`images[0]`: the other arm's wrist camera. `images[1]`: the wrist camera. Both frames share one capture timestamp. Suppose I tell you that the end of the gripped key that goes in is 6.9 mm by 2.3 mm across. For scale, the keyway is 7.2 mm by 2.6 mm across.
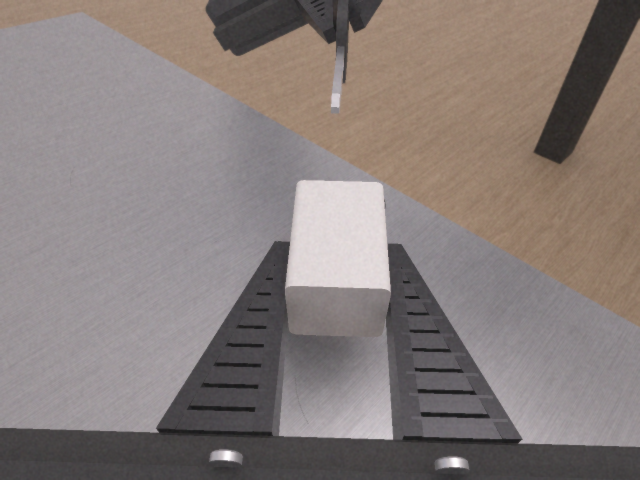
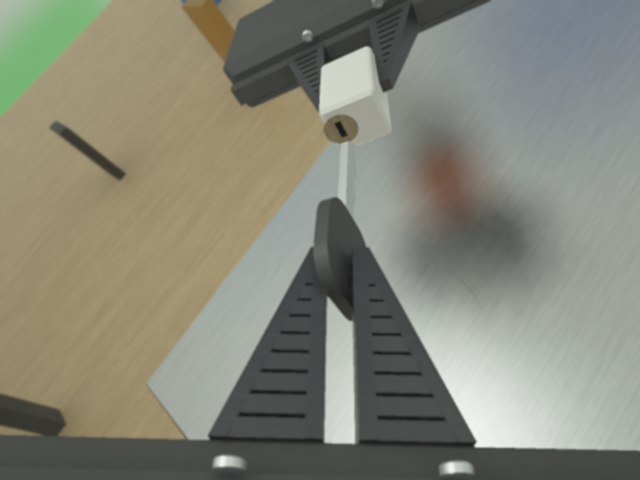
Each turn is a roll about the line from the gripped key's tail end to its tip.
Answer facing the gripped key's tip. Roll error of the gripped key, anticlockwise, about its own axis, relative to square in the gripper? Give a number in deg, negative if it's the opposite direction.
-25

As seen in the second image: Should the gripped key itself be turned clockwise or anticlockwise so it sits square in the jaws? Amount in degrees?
Clockwise, 25°
